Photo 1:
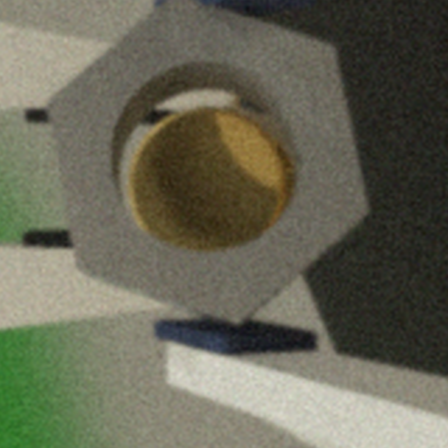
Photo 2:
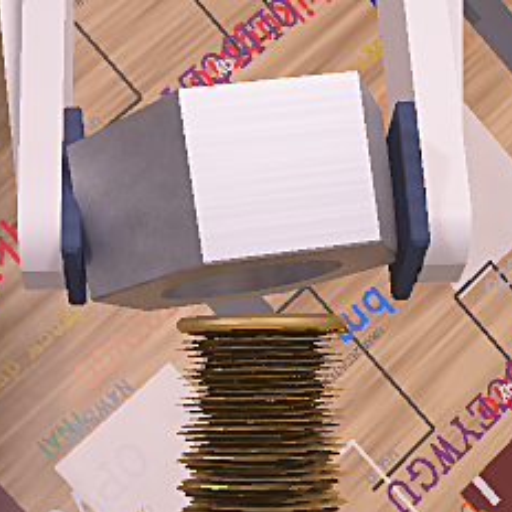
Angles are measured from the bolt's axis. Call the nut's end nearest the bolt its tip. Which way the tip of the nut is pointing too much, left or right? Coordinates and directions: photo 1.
It points too much to the left.
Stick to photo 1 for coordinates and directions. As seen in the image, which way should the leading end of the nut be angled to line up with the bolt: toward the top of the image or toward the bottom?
top
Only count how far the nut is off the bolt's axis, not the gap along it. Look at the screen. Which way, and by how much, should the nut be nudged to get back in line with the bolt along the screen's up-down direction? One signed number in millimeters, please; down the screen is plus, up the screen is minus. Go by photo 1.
+1.1 mm
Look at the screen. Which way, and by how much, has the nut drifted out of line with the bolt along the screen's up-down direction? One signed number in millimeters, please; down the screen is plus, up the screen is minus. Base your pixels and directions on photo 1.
-1.1 mm
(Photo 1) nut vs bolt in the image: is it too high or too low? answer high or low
high
